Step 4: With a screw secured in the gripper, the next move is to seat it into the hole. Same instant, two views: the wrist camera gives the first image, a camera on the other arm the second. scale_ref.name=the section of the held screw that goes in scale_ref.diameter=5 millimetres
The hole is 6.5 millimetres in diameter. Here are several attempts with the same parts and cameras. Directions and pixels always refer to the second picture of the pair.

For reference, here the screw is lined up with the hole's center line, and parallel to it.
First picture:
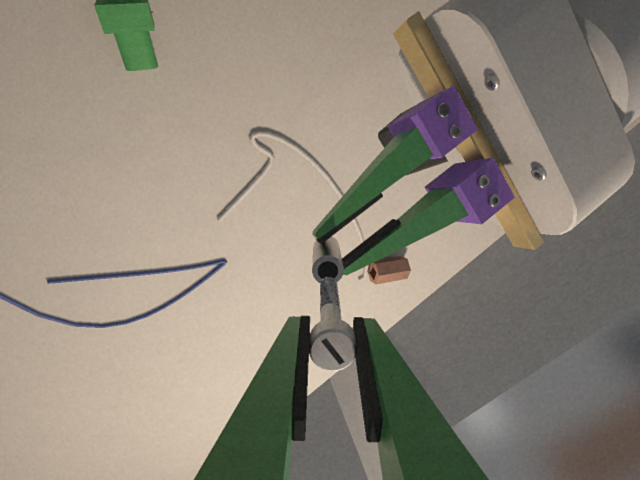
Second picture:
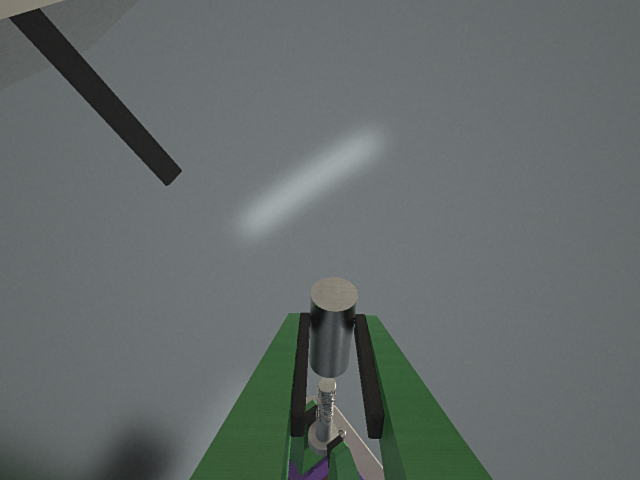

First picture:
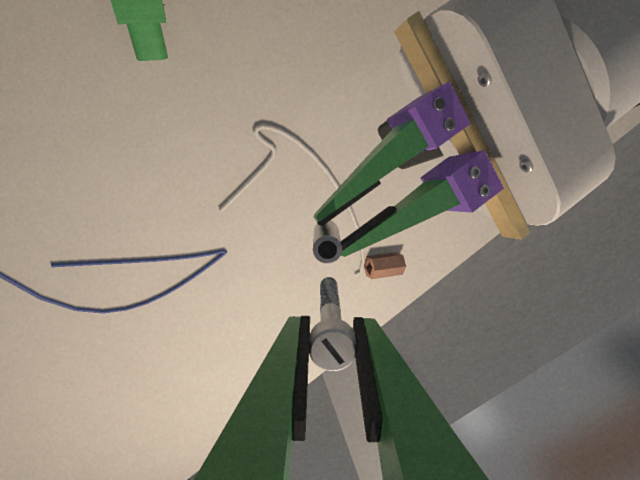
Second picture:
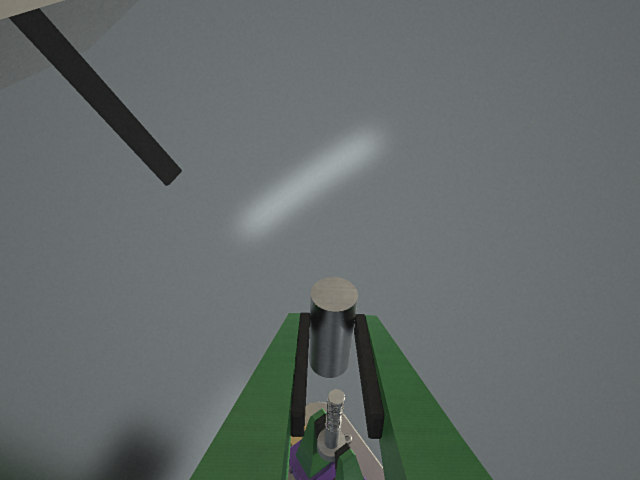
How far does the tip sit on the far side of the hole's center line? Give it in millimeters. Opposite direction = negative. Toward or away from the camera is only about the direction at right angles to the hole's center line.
2.4

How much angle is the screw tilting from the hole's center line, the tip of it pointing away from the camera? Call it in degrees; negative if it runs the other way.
0

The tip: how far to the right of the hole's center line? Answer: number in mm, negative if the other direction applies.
2.9

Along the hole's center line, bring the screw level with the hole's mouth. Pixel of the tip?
[341, 354]

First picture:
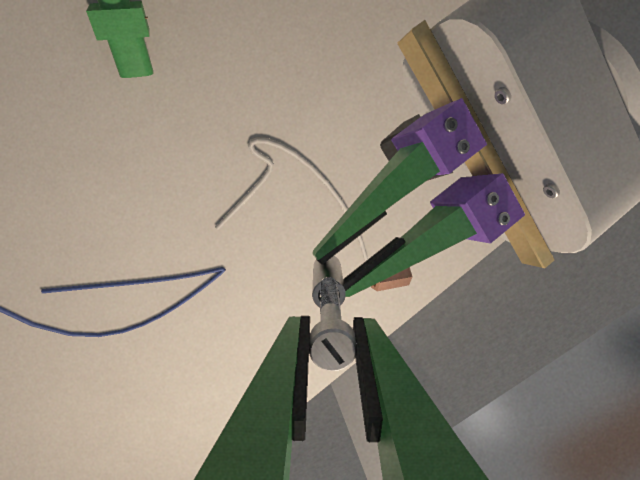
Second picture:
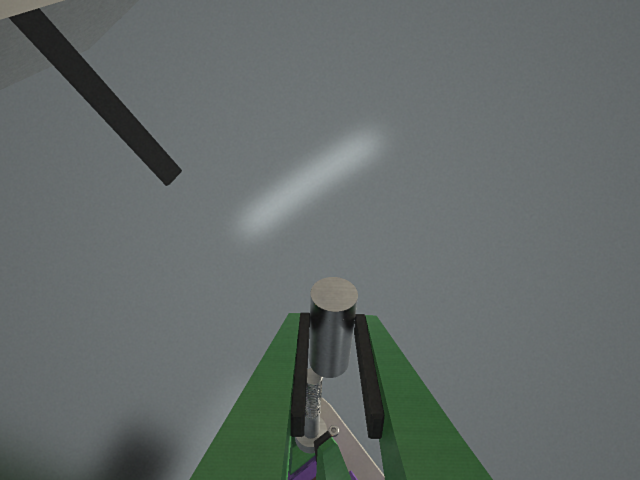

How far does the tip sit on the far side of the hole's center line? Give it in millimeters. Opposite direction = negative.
-2.7

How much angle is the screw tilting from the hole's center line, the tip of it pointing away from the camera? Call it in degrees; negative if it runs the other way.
0

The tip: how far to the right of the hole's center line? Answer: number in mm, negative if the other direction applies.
-3.8

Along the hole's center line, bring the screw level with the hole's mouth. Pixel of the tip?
[312, 369]

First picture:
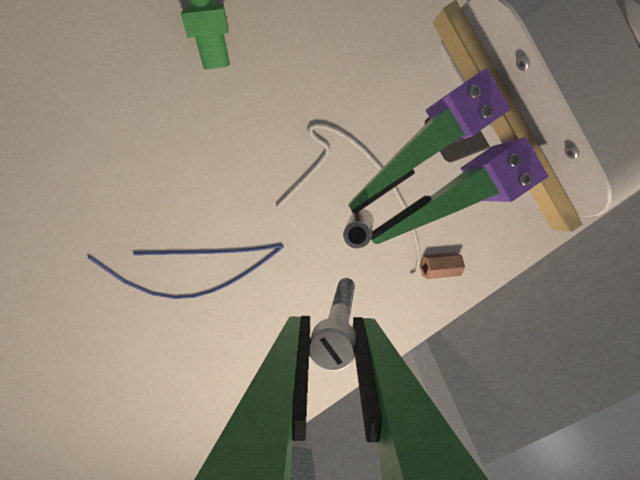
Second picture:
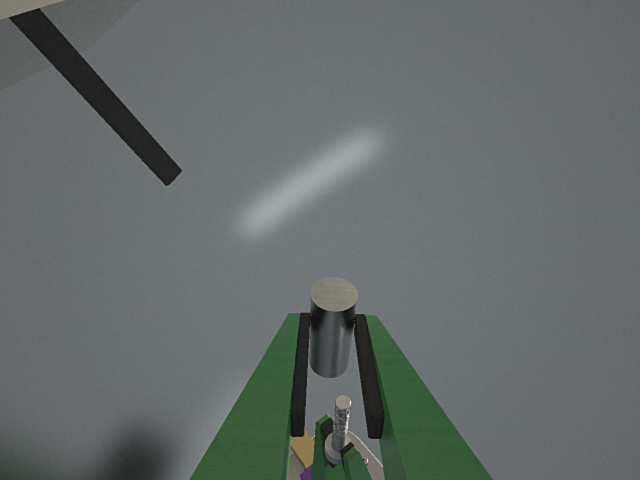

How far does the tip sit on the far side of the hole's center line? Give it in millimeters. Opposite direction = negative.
5.2

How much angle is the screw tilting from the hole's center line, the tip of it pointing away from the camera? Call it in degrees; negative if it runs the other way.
1

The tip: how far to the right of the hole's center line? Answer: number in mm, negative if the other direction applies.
5.0

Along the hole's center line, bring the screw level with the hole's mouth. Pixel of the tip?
[350, 346]
